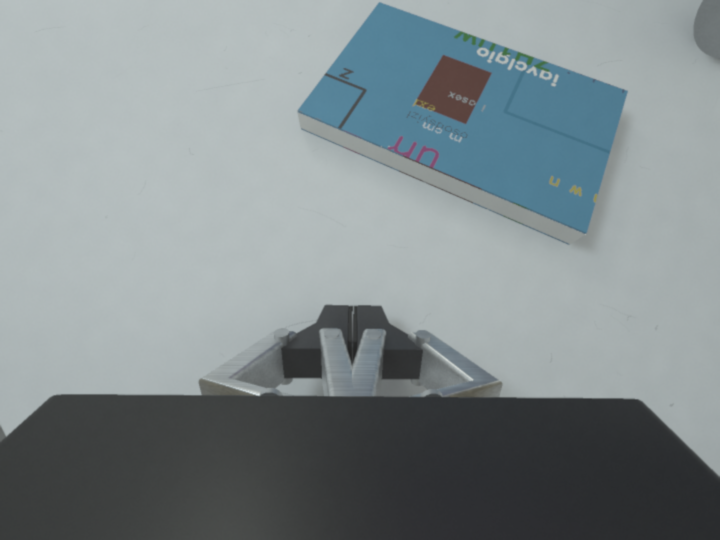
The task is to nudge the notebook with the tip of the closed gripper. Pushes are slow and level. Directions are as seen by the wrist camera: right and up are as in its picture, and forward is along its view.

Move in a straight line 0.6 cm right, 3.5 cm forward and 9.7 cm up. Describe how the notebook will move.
It slides, and turns clockwise by about 20° (seen from above).

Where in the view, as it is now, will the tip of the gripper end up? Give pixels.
(366, 107)

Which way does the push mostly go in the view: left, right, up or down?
up

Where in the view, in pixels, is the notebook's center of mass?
(463, 110)

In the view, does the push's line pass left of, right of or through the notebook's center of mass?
Left of it
